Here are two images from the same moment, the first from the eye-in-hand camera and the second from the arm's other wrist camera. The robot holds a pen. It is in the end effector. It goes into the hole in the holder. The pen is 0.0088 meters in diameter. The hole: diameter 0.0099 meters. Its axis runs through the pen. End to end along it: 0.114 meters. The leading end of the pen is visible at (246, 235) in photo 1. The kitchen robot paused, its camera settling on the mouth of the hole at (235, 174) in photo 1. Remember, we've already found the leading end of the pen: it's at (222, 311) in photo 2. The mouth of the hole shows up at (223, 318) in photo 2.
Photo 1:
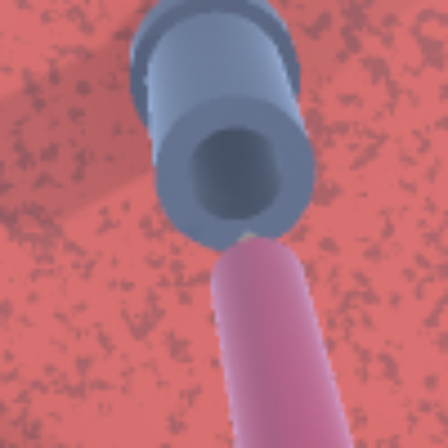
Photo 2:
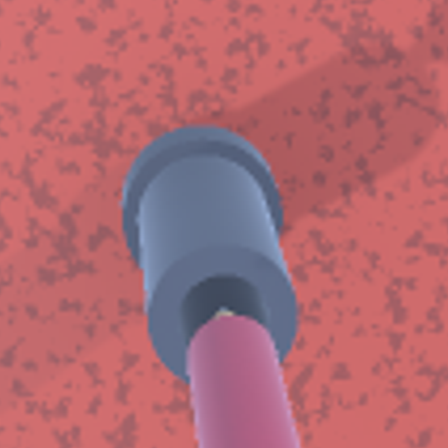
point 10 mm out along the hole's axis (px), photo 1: (241, 203)
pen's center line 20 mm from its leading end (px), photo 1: (262, 304)
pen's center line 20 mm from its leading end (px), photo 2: (235, 378)
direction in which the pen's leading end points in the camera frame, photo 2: [-0.06, -0.15, 0.99]
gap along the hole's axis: 0.009 m
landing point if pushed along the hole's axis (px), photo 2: (217, 286)
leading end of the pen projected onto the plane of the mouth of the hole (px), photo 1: (241, 208)

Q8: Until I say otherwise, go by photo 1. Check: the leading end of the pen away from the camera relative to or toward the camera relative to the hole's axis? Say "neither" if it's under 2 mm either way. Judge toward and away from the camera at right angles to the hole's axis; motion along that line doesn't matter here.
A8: away

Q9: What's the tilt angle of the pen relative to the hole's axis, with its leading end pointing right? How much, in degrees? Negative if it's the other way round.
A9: 0
